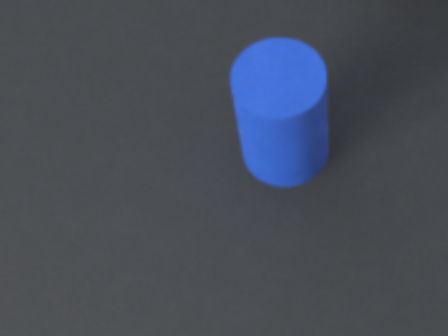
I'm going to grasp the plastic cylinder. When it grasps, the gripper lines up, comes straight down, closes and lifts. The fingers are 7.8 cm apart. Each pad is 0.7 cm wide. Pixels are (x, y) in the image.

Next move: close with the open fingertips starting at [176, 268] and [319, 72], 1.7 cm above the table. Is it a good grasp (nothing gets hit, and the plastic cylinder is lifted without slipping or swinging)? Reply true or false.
true
